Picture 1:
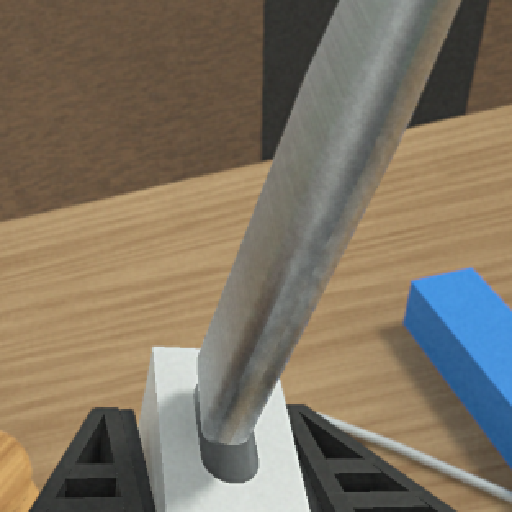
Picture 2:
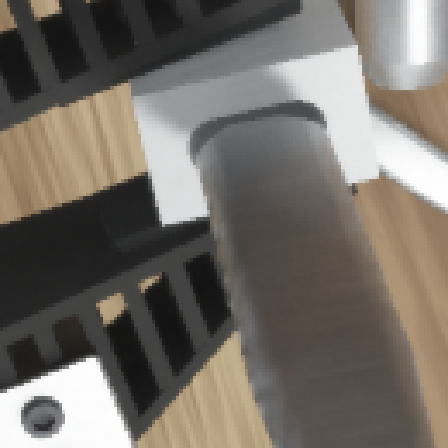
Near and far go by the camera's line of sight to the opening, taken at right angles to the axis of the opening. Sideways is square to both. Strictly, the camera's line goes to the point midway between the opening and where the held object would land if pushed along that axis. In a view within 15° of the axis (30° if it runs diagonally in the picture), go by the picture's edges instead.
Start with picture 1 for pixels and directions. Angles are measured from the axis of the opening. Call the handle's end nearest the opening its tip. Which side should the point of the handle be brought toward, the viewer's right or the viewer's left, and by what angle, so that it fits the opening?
The viewer's right, 4°
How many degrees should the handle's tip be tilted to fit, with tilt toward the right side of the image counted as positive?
4°
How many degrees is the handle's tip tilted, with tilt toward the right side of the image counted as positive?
-4°
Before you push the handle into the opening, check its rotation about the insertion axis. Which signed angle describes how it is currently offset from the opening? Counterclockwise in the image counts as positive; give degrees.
-2°
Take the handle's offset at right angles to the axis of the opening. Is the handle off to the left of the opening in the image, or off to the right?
It's off to the left.
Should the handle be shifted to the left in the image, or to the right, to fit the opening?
It should be shifted to the right.
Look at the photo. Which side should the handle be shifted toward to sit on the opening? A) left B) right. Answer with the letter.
B
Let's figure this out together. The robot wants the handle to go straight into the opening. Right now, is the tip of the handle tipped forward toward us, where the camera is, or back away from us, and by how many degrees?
Forward toward us, 3 degrees.
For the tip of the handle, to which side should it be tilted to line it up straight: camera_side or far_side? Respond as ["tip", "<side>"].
["tip", "far_side"]
